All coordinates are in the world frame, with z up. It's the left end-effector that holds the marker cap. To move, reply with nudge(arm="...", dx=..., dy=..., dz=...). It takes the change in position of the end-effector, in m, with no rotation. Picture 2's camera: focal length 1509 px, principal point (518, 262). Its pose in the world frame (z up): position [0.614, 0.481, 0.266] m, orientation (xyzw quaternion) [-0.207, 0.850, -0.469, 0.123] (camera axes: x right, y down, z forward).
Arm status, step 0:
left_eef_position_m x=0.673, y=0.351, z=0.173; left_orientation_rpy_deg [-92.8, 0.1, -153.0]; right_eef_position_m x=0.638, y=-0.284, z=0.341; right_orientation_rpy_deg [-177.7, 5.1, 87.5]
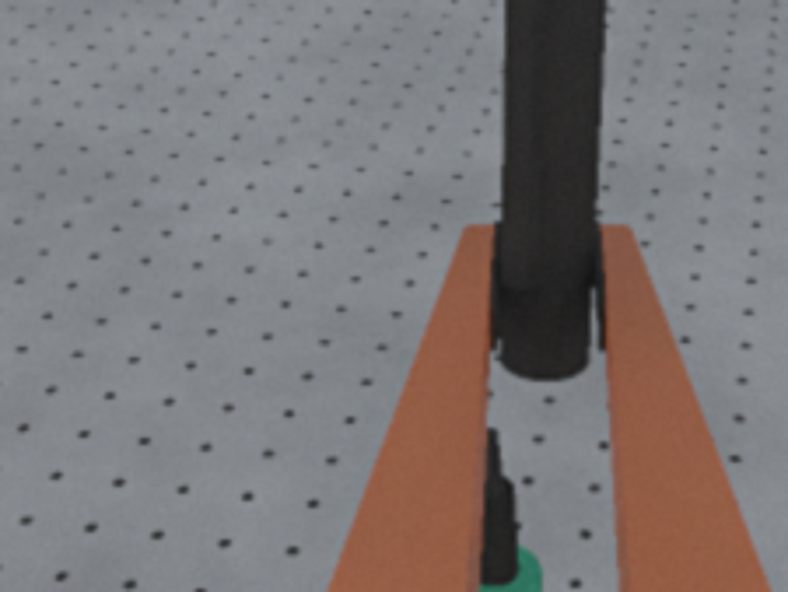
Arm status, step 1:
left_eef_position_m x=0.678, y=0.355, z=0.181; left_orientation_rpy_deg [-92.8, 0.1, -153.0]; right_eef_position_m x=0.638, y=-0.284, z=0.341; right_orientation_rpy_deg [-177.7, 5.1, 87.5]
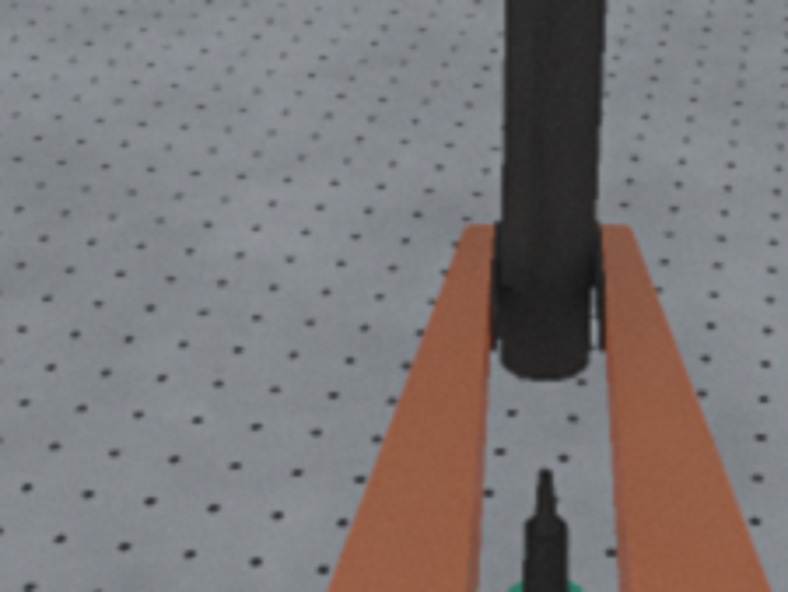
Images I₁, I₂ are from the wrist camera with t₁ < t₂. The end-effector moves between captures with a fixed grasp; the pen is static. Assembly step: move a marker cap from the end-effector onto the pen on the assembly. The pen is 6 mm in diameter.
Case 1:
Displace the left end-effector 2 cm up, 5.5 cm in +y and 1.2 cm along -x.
nudge(arm="left", dx=-0.012, dy=0.055, dz=0.020)
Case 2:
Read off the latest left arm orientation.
[-92.8, 0.1, -153.0]
